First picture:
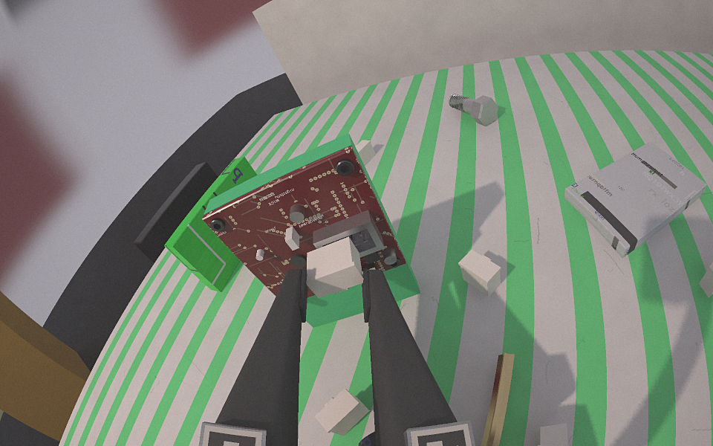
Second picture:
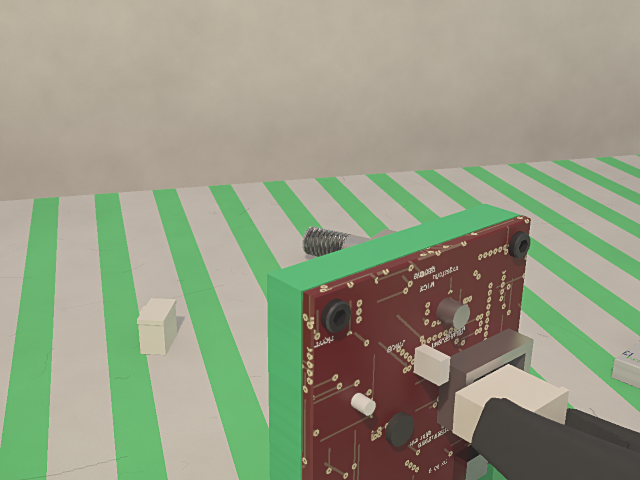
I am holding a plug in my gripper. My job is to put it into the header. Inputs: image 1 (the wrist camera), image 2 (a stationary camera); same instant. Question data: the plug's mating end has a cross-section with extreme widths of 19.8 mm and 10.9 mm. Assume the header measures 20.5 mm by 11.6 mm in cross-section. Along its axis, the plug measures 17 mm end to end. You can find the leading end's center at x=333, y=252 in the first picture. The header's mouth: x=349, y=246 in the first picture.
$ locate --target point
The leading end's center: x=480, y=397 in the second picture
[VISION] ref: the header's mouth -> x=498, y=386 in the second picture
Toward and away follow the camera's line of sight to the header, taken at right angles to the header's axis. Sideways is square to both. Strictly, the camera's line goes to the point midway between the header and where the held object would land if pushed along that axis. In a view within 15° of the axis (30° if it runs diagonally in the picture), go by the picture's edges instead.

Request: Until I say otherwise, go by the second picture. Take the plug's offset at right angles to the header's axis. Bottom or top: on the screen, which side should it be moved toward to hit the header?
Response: top
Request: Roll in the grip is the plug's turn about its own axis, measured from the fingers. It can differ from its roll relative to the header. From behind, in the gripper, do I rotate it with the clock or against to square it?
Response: with
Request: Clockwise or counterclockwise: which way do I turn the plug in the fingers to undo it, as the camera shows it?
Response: clockwise
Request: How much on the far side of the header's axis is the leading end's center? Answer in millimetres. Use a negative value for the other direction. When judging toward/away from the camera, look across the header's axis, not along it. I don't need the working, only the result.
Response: -6.4
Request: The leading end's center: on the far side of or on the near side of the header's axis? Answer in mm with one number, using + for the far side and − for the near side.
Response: -6.4
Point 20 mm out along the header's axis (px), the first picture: x=354, y=282
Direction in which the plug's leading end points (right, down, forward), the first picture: [-0.11, -0.64, 0.76]
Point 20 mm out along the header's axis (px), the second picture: x=569, y=422
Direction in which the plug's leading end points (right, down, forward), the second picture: [-0.65, -0.28, 0.70]
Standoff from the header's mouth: 0.5 mm
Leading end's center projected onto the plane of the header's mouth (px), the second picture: x=478, y=396
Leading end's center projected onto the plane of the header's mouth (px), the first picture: x=333, y=251
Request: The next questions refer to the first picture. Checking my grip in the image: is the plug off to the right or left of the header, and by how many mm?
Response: Left, 7.3 mm
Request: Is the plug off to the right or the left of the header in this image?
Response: The left
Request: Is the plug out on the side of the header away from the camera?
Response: Yes
